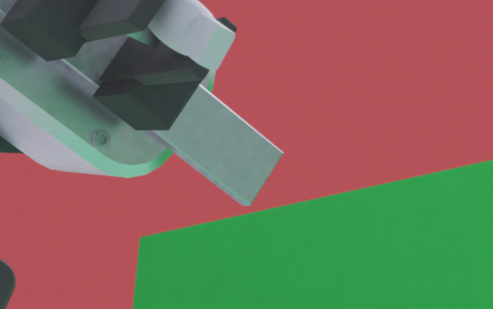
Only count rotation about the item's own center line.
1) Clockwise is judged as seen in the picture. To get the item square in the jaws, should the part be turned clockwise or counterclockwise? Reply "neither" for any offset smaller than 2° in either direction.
clockwise
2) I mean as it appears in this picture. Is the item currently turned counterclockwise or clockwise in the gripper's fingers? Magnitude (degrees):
counterclockwise, 13°
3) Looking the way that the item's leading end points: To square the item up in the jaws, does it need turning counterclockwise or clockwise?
counterclockwise
